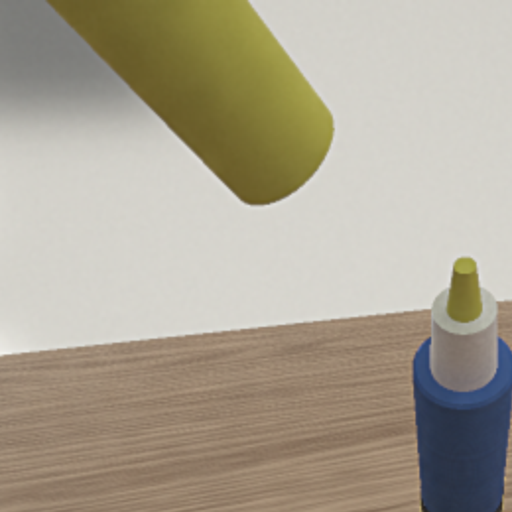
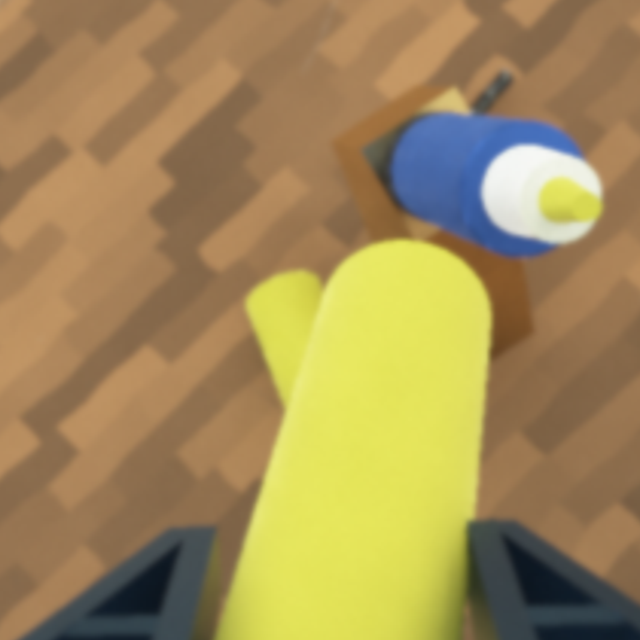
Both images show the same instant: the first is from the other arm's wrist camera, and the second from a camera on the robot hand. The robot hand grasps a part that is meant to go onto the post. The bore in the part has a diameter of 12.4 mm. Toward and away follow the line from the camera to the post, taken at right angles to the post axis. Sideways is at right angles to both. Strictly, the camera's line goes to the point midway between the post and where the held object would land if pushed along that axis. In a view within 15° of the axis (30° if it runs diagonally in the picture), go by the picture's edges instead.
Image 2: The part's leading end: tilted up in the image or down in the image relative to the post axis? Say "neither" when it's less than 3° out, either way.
Up
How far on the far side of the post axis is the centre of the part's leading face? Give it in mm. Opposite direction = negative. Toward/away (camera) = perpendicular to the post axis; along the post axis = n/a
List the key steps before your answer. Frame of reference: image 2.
Image 2: leading end at (405, 317), post at (586, 207)
Image 1: leading end at (282, 154), post at (465, 265)
Let g be the gap along the axis, d the offset away from image 2's camera, and s the offset downward in image 2
s ≈ 17.6 mm
In image 2 it looks -13.5 mm out along the axis: 0.34 g + 0.93 d - 0.16 s = -13.5
In image 1 it looks 14.4 mm out along the axis: 0.69 g - 0.62 d - 0.37 s = 14.4
Solving: g = 15.0 mm, d = -17.0 mm
Final answer: -17.0
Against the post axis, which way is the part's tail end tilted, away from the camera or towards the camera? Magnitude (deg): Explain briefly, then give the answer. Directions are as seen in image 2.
Leading end at (405, 317)
30 mm back along its center line: (369, 497)
If it were straight, that would be at (488, 384)
The difference has a component of 47.3 px towards the camera
At about 12.54 px/mm, that's 47.3 / 12.54 = 3.8 mm
Its tail end leans asin(3.8 / 30) = 7° that way, so its leading end points away from the camera
Final answer: Towards, 7°
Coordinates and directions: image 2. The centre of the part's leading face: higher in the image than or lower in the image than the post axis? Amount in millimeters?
Lower, 17.6 mm
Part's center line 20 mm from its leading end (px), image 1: (180, 34)
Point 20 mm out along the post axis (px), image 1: (466, 145)
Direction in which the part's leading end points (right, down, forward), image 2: [0.14, -0.55, 0.83]
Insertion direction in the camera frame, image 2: [-0.15, -0.26, 0.95]
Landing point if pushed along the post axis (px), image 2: (376, 293)
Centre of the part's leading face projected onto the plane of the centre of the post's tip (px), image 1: (300, 239)
